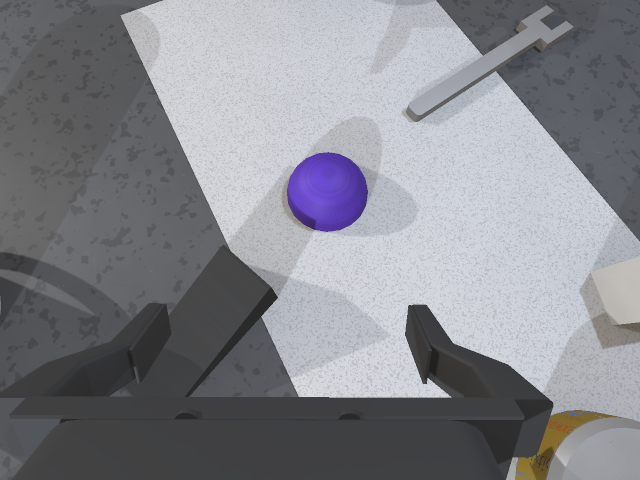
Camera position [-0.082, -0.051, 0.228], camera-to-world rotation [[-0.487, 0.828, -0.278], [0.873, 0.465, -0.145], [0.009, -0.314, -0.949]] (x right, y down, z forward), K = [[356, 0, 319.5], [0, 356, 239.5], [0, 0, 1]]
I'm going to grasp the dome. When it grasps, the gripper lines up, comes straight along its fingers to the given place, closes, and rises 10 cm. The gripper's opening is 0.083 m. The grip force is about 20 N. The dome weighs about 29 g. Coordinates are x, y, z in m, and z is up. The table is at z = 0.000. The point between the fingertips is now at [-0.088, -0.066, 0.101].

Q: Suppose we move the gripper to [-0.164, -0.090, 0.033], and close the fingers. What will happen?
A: The fingers miss it, and close on air.
